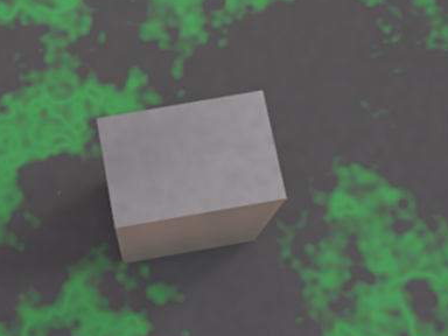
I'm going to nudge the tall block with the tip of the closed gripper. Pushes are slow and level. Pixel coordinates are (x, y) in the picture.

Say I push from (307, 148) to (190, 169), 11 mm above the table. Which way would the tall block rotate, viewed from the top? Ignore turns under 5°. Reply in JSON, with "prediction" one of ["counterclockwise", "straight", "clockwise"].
{"prediction": "counterclockwise"}
